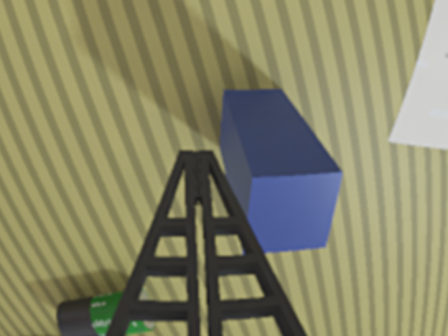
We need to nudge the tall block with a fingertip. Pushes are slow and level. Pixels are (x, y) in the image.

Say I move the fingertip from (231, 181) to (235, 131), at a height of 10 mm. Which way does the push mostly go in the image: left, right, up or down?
up

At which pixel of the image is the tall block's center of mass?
(267, 158)

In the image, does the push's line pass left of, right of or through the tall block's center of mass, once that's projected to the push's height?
Left of it

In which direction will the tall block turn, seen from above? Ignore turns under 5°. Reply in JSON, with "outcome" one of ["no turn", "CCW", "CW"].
{"outcome": "CW"}
